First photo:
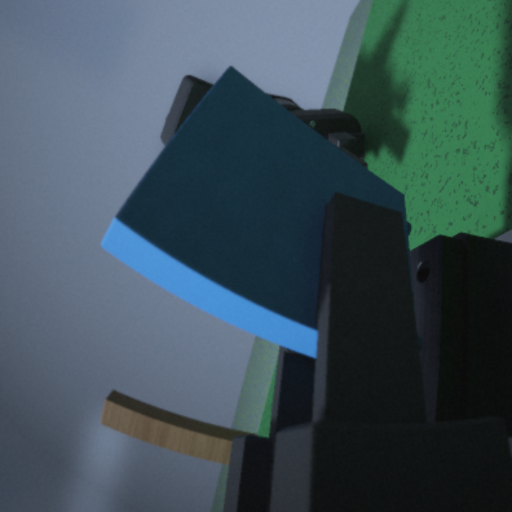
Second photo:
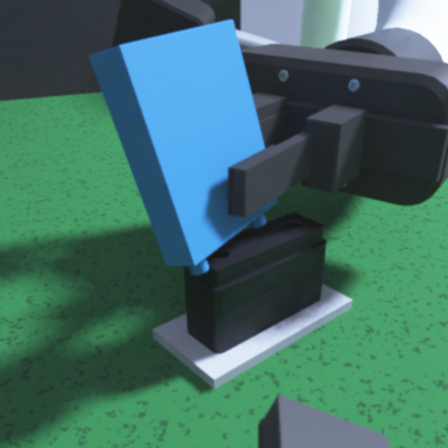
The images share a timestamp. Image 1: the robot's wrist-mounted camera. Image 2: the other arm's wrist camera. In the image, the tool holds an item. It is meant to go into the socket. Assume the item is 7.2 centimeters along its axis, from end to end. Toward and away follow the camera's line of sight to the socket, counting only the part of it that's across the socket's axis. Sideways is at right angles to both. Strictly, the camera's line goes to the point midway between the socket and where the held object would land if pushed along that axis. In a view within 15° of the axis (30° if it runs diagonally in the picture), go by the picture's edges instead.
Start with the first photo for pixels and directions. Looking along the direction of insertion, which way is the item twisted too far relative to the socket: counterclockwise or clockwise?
counterclockwise

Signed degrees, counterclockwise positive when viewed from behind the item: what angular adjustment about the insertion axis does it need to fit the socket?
-16

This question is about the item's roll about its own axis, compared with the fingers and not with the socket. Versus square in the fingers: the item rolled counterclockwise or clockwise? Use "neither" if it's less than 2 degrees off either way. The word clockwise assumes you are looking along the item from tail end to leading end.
neither

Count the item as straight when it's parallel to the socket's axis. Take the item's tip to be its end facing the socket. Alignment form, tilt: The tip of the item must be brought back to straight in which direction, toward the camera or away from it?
The tip must be brought back 13° toward the camera.

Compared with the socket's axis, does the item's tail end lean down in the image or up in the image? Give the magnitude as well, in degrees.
11 degrees up

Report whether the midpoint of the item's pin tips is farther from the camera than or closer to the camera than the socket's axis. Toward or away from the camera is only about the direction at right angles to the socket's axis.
Farther

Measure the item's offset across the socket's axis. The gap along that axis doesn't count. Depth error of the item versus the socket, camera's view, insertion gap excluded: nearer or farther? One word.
farther

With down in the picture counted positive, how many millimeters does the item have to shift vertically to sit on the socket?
15 mm
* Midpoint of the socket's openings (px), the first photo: (419, 338)
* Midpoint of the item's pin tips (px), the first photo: (409, 283)
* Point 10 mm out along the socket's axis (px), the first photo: (385, 334)
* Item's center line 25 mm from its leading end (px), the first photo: (340, 248)
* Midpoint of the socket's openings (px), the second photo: (259, 238)
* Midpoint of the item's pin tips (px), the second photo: (231, 246)
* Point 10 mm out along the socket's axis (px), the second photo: (259, 214)
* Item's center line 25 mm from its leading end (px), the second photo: (212, 181)
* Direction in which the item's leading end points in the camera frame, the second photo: [0.25, 0.87, 0.44]
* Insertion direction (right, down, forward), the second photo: [-0.03, 0.84, 0.55]
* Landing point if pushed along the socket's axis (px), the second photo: (231, 253)
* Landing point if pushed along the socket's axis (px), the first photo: (417, 284)
